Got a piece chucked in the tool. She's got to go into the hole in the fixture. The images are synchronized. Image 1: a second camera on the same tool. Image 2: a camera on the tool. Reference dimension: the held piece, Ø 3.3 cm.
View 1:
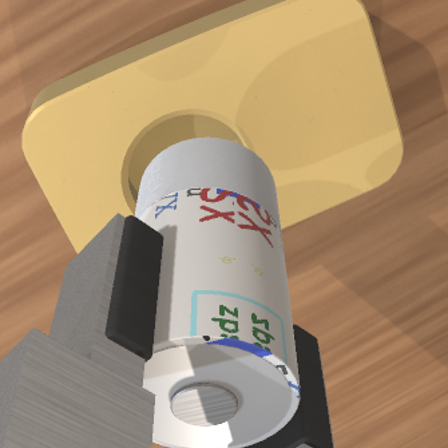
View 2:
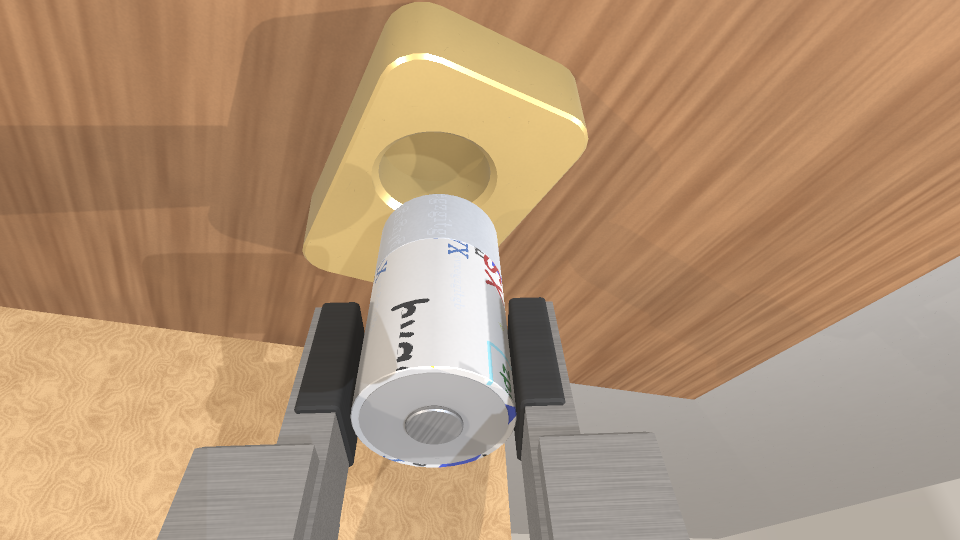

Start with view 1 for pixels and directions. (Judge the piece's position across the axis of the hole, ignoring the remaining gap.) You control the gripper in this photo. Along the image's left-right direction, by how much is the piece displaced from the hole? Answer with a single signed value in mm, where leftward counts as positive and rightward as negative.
-2.0 mm

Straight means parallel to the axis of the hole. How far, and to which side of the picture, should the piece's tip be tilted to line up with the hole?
14° to the left

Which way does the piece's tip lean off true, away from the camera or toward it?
Toward

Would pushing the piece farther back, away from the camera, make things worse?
No
